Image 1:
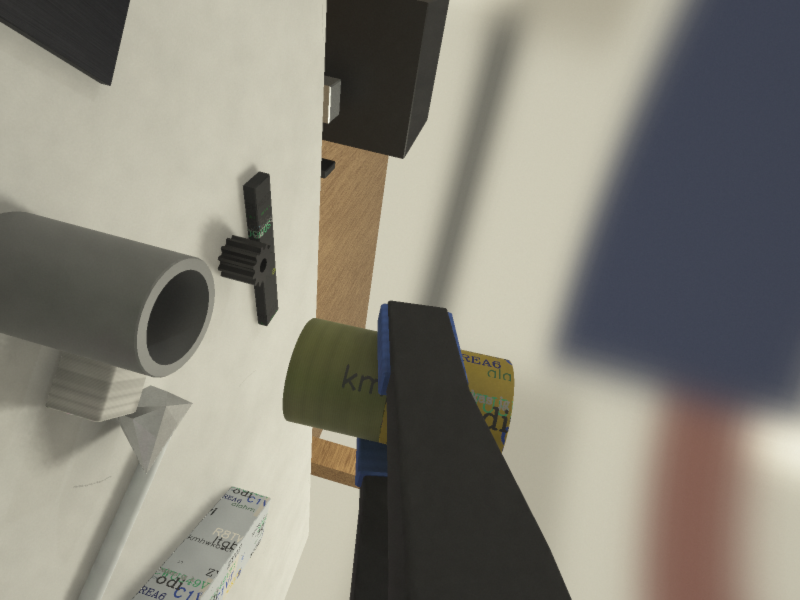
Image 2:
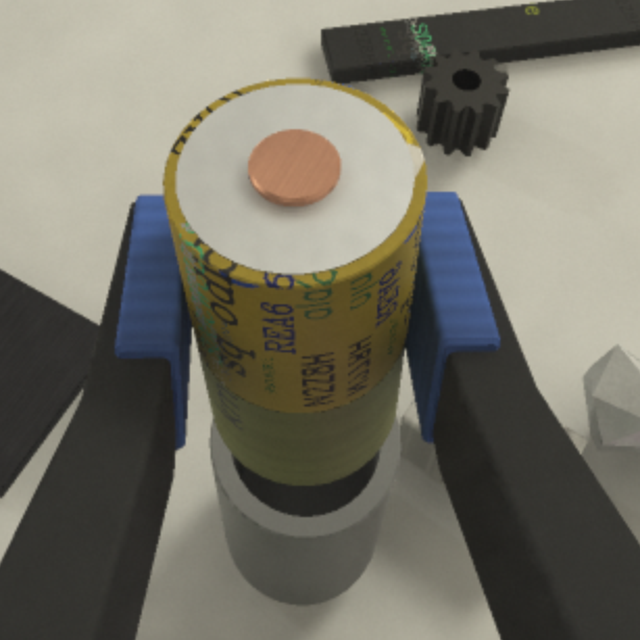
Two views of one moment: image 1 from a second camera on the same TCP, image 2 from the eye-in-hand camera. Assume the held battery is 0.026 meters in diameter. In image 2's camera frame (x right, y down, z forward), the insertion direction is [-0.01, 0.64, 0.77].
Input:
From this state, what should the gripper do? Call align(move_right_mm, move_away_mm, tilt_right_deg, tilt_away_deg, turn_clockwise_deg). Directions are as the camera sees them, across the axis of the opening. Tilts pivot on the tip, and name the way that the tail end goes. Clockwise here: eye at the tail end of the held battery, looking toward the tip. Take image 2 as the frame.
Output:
align(0.5, 7.1, 2, -2, 0)

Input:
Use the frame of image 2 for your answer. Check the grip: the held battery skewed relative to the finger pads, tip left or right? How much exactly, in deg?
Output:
Right, 4°

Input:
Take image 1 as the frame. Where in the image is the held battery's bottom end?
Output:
(301, 368)

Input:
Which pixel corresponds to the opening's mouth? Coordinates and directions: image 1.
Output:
(180, 317)

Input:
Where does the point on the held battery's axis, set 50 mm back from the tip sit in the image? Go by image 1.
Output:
(499, 412)

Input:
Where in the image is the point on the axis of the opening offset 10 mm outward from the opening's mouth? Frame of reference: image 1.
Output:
(215, 326)

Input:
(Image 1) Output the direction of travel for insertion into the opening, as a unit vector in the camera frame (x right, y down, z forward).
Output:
[-0.96, -0.25, 0.08]

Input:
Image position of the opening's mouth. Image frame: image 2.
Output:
(305, 436)

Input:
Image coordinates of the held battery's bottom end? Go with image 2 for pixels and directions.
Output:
(304, 391)

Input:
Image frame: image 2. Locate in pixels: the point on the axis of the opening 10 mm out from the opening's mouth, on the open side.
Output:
(306, 415)

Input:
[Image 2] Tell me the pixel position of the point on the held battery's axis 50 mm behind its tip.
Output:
(294, 170)

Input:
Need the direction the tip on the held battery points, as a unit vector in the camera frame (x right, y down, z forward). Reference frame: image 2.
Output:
[0.03, 0.67, 0.74]

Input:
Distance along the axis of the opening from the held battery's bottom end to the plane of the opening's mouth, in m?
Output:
0.0375 m

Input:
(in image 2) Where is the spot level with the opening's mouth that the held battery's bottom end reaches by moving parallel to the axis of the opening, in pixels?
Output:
(300, 478)

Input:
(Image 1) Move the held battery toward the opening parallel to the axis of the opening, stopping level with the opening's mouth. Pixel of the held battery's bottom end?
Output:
(163, 329)

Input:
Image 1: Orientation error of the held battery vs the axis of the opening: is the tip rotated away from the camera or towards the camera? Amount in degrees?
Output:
0°
